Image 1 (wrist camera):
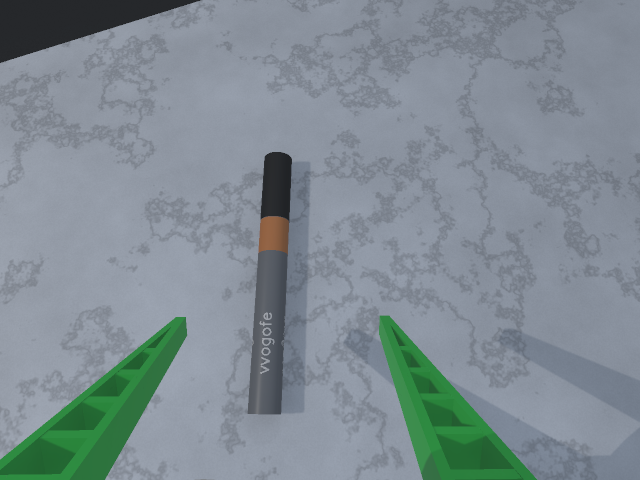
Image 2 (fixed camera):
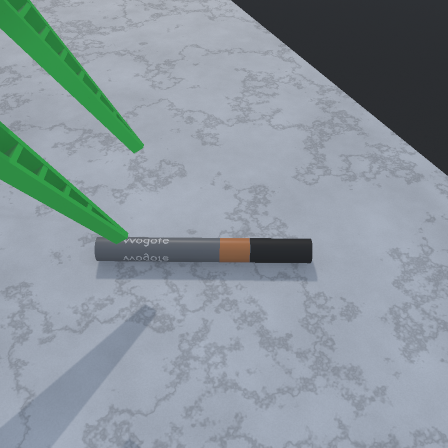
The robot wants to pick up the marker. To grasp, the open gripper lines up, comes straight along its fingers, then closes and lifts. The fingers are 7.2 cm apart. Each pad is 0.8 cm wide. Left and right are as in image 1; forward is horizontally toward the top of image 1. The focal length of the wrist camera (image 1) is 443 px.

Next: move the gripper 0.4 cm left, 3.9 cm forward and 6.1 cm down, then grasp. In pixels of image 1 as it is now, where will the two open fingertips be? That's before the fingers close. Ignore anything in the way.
(217, 272) and (352, 272)

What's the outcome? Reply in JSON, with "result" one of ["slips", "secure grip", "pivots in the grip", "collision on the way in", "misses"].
{"result": "secure grip"}
